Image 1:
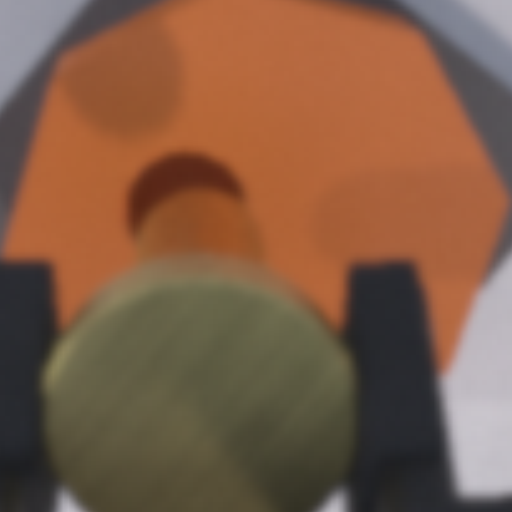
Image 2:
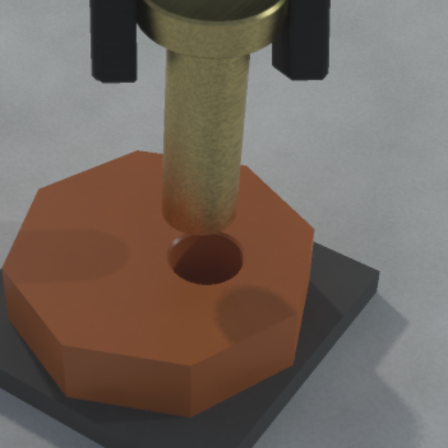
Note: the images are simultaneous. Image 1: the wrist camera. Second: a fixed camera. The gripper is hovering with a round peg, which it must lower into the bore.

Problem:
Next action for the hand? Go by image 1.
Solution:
Shift the round peg 1.4 mm left and 1.8 mm towards the camera. Then push it straight in.
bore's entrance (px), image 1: [186, 209]
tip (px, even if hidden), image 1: [200, 247]
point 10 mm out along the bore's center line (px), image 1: [187, 234]
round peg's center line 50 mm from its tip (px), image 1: [200, 419]
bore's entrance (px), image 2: [206, 256]
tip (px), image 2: [198, 214]
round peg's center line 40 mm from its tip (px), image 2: [208, 39]
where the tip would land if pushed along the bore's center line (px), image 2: [198, 251]
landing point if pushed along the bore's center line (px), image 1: [198, 223]
